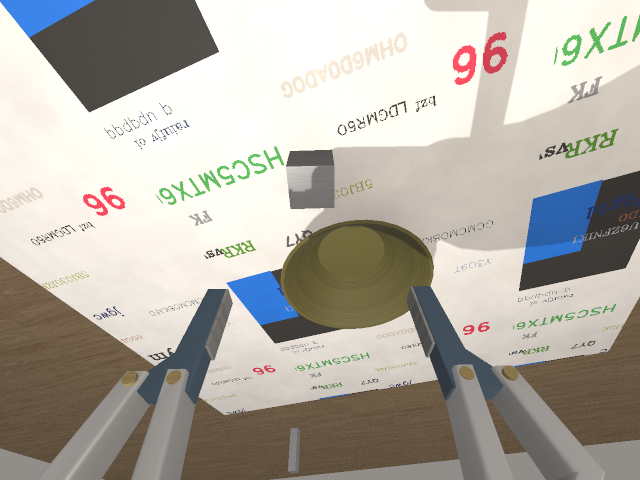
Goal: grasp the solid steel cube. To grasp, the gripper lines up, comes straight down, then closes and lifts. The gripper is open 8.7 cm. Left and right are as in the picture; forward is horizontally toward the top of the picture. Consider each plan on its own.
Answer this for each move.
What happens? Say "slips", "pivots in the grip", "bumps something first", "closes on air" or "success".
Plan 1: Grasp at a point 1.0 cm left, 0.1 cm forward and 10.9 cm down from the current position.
closes on air
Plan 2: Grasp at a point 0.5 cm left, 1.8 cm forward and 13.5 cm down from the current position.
success
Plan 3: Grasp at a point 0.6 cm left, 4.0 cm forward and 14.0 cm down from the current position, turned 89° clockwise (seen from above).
bumps something first
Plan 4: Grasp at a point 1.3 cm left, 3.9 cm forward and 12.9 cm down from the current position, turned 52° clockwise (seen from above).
bumps something first
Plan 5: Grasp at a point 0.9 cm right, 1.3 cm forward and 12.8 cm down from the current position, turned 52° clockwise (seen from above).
bumps something first
